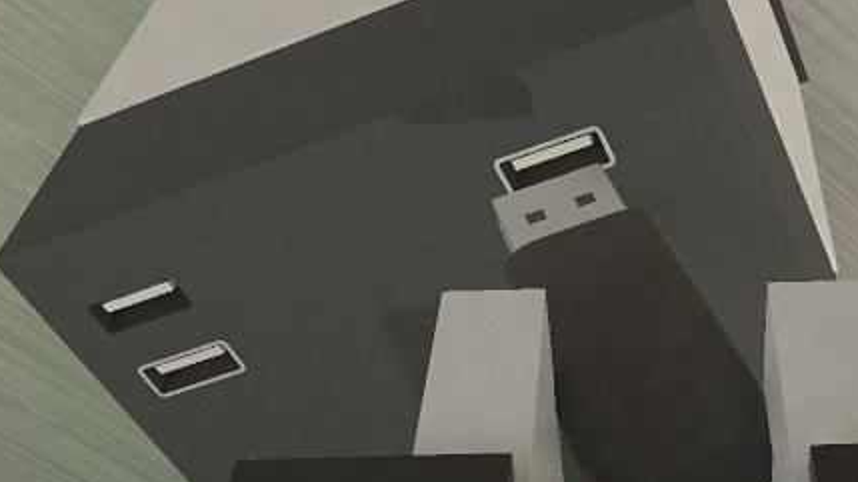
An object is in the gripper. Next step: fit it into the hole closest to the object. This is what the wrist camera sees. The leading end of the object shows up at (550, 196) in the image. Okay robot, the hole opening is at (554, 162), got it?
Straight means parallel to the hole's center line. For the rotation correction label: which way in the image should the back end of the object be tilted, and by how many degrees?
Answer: Left, 17.8°
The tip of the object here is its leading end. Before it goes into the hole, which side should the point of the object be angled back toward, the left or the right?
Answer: It should be angled back toward the right.
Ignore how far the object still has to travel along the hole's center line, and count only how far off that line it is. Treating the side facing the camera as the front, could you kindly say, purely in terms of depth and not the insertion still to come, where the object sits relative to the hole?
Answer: In front of it
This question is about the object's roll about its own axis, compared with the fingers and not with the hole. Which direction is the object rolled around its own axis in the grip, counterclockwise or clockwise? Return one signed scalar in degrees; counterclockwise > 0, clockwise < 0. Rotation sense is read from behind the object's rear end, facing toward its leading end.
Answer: +9.0
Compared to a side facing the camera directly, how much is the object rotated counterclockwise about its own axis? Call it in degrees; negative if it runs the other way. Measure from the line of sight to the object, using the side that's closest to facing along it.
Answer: -9.6
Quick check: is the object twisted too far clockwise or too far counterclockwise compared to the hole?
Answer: clockwise
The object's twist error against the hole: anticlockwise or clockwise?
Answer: The twist error is clockwise.
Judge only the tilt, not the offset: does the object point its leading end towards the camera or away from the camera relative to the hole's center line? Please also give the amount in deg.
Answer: Away, 3.8°
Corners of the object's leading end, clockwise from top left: (490, 198), (599, 160), (608, 195), (501, 232)
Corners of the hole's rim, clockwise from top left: (497, 163), (595, 129), (611, 161), (515, 195)
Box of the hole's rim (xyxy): [497, 129, 611, 195]
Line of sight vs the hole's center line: 33.3°
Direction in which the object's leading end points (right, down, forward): [-0.32, -0.55, 0.77]
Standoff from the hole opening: 12.9 mm
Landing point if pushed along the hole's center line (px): (555, 131)
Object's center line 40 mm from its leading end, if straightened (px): (526, 480)
